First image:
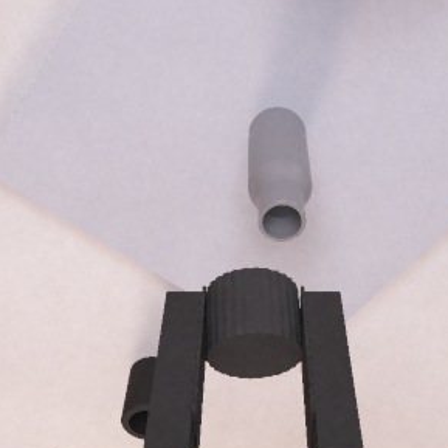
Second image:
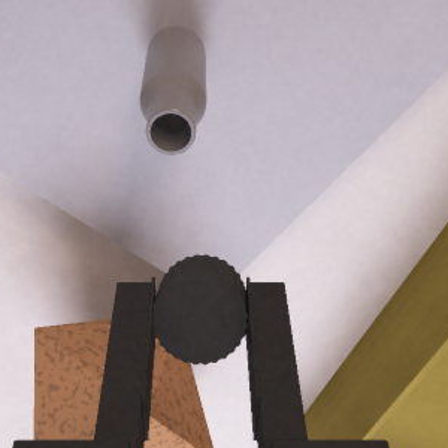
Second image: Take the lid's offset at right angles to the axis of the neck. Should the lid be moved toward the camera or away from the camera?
toward the camera

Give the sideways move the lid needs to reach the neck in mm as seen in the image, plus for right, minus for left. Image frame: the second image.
-7.7 mm

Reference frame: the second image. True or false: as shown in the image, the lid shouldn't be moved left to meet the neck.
False

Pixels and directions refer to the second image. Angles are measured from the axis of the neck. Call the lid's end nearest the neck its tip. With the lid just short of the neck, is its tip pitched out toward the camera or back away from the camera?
Back away from the camera

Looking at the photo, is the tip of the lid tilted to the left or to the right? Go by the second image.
To the right.

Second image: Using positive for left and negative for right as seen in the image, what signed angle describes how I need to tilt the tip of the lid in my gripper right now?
3°
